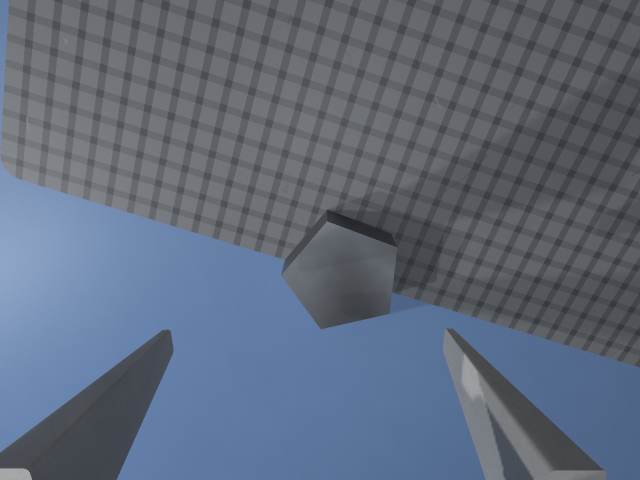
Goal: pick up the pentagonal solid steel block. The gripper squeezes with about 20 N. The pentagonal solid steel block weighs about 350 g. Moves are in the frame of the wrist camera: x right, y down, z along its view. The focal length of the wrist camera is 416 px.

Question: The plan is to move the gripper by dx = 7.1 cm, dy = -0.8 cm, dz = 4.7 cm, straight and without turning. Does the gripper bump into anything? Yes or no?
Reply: Yes
